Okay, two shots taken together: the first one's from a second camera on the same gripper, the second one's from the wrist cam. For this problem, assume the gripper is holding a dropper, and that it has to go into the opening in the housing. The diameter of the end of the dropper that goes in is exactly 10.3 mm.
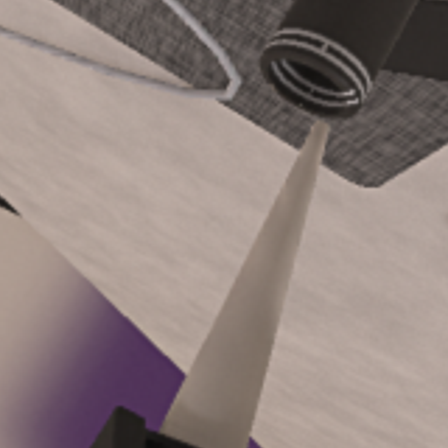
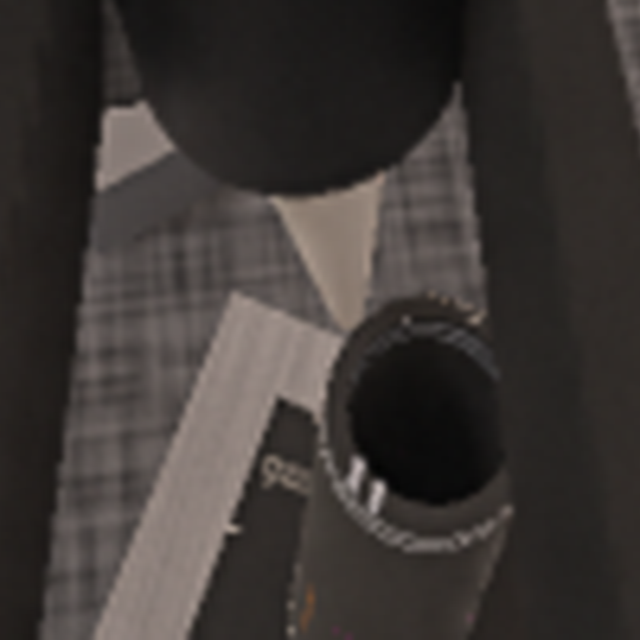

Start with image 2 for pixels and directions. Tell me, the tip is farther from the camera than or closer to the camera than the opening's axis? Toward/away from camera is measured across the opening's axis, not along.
farther
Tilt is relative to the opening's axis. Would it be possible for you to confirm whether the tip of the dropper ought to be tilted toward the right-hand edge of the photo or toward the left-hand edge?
It ought to be tilted toward the left-hand edge.
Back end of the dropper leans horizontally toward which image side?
Left
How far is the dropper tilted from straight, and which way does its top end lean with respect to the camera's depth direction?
5 degrees, top end toward the camera
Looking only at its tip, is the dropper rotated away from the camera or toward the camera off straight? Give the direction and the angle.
Away from the camera, 5°
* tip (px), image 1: [322, 125]
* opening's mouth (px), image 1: [306, 88]
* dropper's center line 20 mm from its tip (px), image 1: [269, 265]
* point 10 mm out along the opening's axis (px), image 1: [269, 154]
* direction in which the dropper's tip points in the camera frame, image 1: [0.36, -0.87, 0.34]
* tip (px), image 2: [348, 311]
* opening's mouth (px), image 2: [432, 408]
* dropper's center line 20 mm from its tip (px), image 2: [330, 198]
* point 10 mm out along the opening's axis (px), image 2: [448, 349]
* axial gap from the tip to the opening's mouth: 0.4 mm
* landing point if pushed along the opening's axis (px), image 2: [348, 313]
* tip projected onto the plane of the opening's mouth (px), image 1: [323, 122]
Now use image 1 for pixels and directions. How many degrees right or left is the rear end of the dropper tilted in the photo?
7° right.
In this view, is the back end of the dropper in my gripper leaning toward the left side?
No
